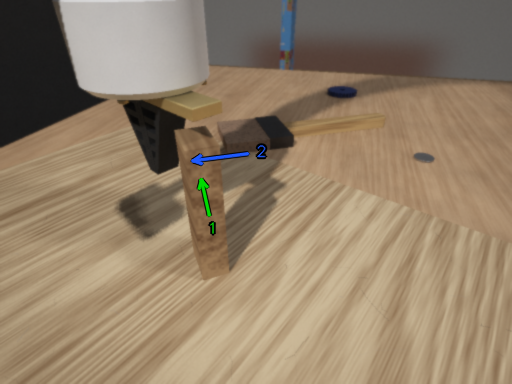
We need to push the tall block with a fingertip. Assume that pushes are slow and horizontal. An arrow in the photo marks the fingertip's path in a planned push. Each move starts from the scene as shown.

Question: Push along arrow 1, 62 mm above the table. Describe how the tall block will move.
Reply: It starts to tip over.

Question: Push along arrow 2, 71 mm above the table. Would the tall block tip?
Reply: Yes.

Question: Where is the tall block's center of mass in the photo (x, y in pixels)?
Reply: (204, 207)
